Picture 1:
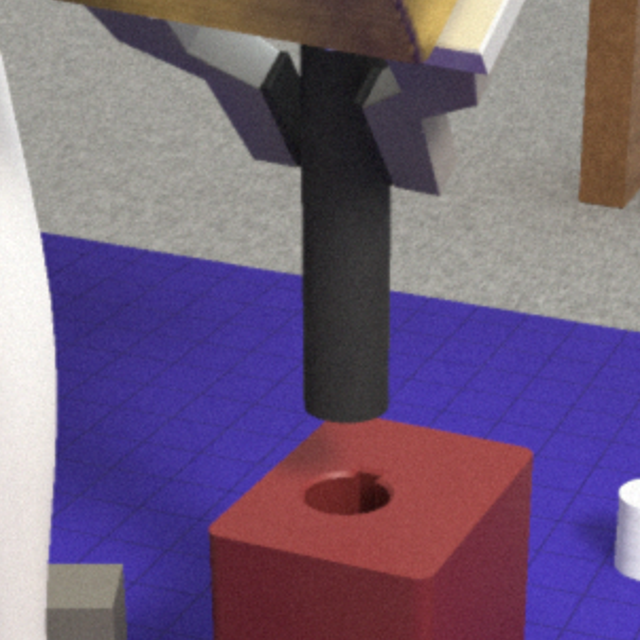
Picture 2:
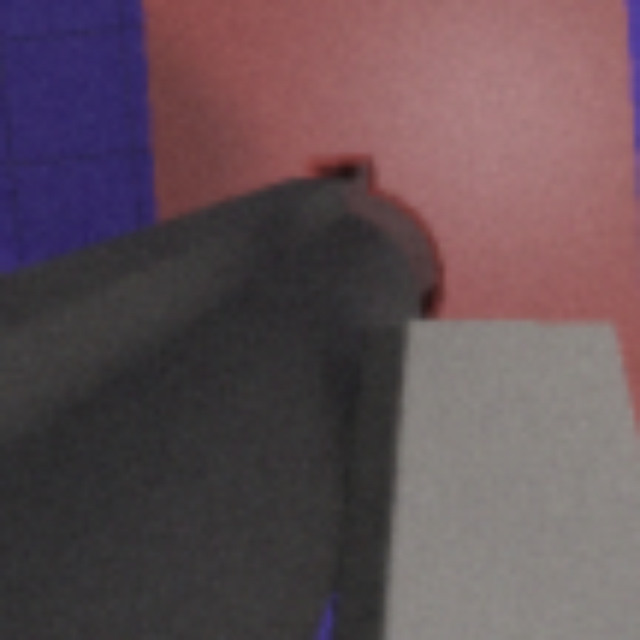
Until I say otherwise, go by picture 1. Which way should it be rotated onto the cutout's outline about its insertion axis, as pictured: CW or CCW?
CCW
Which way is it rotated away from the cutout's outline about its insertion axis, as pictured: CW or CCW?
CW
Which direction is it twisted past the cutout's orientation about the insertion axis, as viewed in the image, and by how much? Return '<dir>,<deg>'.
clockwise,4
